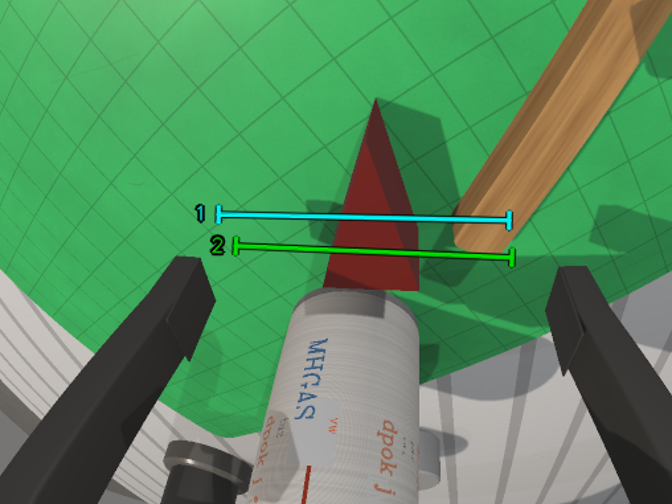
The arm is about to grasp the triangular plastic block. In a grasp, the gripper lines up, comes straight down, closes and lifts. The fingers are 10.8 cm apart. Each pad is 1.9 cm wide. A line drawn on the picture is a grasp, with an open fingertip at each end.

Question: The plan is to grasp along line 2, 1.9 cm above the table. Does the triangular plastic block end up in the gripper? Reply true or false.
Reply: true
